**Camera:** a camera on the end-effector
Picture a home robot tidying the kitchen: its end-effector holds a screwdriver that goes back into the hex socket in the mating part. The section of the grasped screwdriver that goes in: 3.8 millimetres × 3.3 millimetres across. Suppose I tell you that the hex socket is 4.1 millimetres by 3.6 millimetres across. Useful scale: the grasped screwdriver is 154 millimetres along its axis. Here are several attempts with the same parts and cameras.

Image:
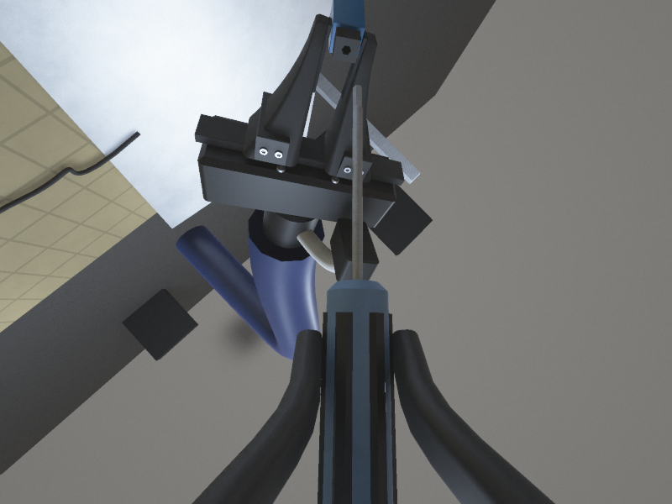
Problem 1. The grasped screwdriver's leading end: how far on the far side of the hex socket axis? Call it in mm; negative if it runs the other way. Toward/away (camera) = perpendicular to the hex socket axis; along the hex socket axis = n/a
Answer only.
3.4
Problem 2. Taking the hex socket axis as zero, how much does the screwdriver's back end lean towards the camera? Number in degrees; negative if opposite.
-4.9
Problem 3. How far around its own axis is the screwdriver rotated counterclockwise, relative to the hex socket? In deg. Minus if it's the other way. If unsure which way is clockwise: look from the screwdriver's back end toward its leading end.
0.4
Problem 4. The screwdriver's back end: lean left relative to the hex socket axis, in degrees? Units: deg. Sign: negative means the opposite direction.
1.5

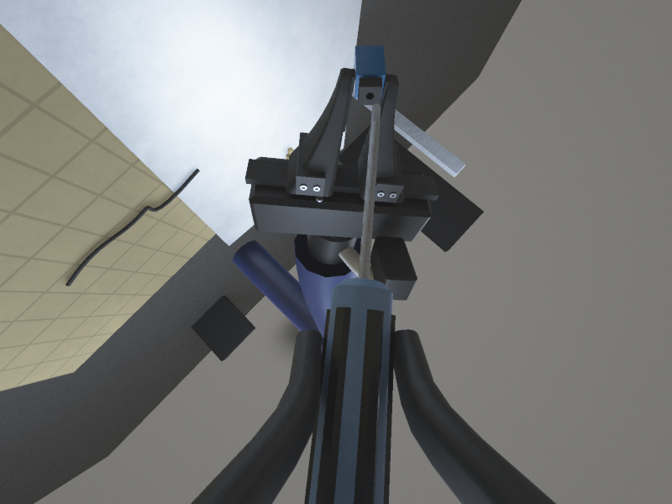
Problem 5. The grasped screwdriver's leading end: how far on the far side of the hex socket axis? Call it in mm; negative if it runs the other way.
-2.1
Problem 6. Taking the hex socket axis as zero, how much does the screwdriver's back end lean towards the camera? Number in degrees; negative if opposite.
1.5
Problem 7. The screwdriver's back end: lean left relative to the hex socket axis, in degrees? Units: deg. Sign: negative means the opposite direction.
6.3

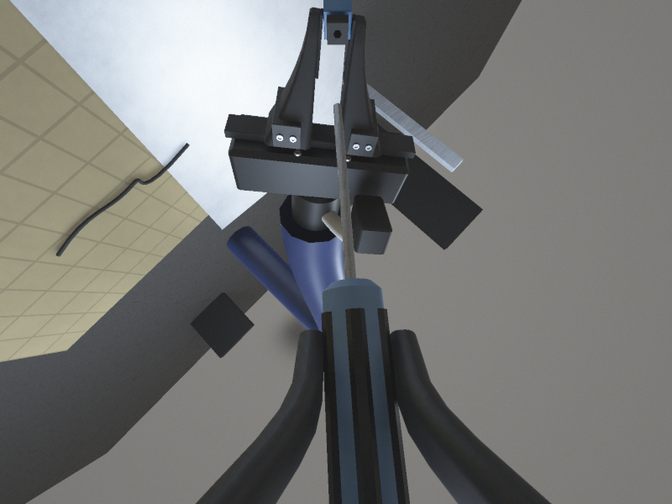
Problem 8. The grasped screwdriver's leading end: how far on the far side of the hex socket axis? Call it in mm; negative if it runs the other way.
4.0
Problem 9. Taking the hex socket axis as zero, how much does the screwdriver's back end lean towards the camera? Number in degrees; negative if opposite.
0.2
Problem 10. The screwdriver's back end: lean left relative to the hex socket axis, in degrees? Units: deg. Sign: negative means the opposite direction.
-3.4

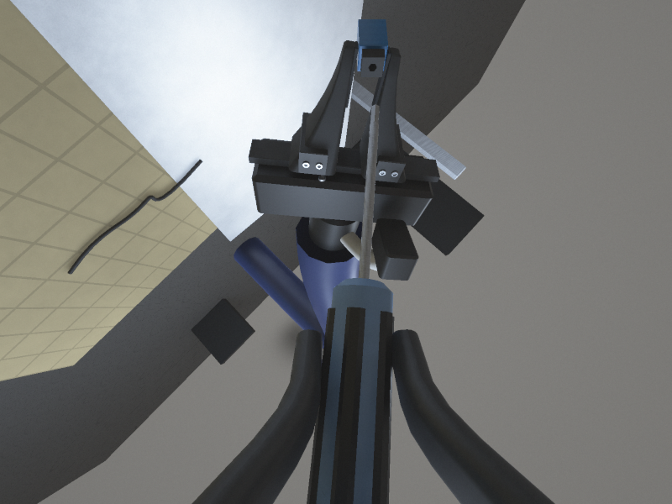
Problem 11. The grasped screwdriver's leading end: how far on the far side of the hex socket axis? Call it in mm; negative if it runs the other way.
1.0
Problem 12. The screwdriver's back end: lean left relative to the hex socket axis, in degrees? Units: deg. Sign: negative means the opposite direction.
5.7

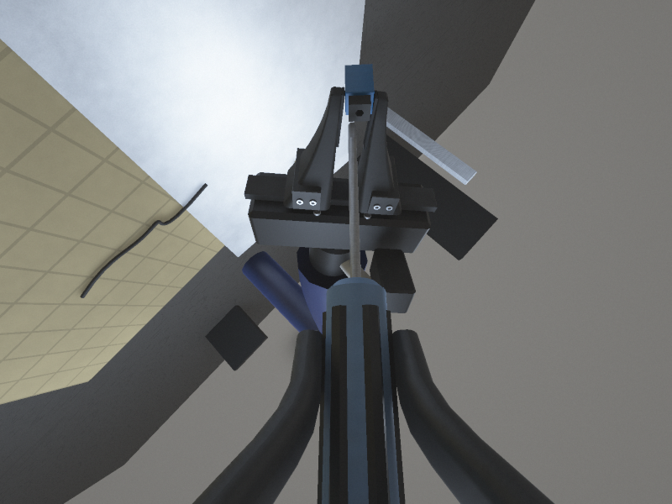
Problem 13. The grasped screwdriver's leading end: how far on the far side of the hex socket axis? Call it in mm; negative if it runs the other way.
3.7
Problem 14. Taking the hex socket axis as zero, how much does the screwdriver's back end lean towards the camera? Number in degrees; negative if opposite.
4.7
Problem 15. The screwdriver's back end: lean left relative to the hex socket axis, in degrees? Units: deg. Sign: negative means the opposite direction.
0.0
